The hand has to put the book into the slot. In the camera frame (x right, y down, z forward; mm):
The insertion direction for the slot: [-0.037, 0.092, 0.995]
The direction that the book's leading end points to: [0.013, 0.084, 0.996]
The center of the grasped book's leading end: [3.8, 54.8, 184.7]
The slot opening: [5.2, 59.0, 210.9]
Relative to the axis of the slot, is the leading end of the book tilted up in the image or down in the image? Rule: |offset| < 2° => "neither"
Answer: neither
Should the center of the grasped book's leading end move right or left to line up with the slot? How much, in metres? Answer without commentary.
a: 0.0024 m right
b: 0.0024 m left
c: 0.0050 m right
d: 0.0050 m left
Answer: a
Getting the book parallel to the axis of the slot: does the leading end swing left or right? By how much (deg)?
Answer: Left, 3°
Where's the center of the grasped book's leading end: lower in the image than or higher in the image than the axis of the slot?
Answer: Higher
